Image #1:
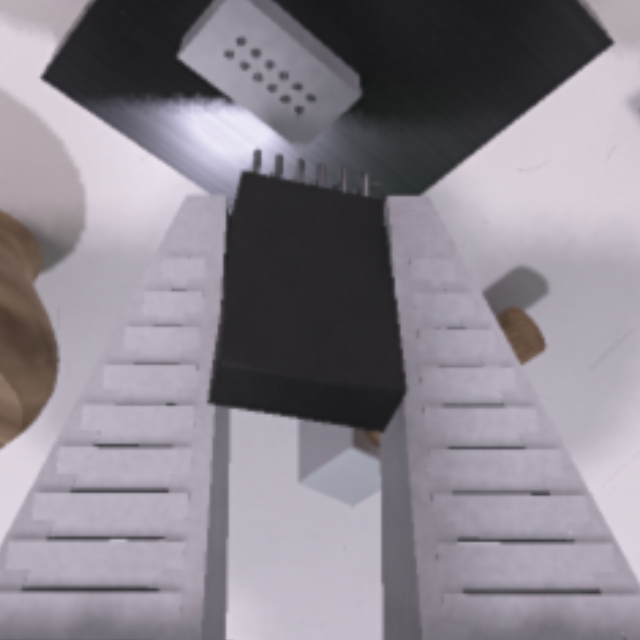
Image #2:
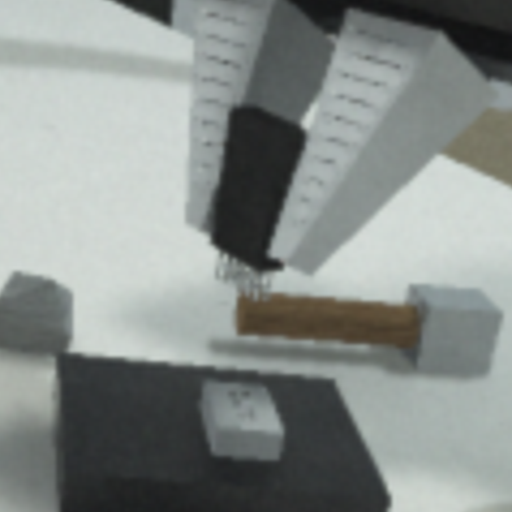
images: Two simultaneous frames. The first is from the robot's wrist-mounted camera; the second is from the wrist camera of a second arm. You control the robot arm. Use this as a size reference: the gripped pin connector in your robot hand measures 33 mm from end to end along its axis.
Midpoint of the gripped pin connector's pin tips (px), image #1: (308, 172)
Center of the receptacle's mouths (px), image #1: (270, 77)
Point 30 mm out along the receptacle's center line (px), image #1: (259, 211)
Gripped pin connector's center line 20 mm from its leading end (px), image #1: (306, 291)
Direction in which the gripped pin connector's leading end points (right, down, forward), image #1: [0.02, -0.70, 0.71]
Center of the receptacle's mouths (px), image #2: (242, 405)
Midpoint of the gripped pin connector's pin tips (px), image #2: (240, 288)
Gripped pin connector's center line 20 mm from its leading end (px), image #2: (257, 187)
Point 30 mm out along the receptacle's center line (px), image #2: (267, 259)
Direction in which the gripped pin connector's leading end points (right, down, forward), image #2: [-0.17, 0.92, 0.36]
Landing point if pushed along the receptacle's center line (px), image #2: (223, 396)
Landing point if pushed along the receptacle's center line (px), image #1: (308, 79)
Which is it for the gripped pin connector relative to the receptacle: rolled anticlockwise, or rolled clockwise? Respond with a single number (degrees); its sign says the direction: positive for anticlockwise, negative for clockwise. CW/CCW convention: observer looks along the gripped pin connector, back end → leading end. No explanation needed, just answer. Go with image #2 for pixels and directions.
28
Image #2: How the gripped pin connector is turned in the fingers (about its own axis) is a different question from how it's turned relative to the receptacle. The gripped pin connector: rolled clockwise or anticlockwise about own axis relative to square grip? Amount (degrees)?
13 degrees clockwise
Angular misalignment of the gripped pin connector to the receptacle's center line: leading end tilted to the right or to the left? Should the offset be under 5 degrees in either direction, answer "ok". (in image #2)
ok
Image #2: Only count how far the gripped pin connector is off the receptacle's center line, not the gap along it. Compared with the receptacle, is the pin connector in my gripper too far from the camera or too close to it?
It's too far from the camera.
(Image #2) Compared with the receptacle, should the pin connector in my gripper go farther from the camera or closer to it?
It should go closer to the camera.
